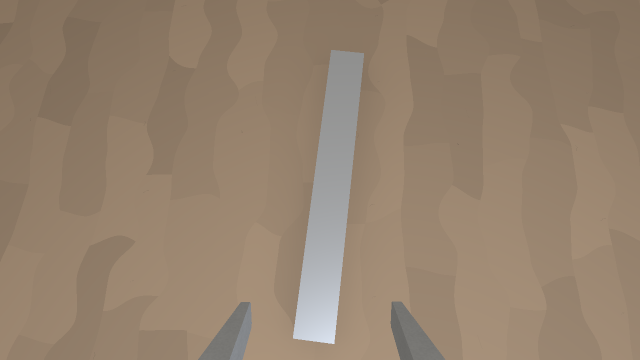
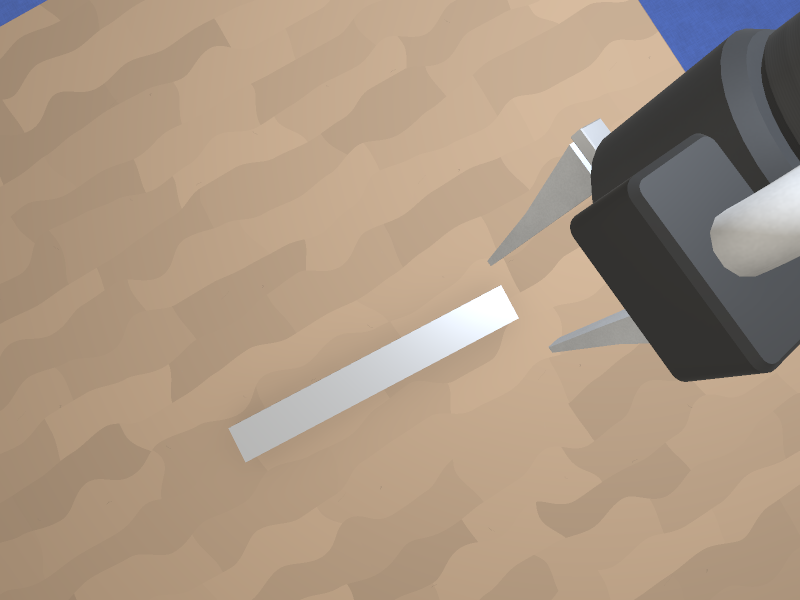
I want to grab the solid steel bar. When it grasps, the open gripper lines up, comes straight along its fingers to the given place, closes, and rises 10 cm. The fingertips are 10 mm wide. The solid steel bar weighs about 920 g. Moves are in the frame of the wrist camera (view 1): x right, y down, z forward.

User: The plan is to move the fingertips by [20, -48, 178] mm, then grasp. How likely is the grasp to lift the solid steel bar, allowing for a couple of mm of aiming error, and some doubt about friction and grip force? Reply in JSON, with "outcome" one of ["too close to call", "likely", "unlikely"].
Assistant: {"outcome": "too close to call"}
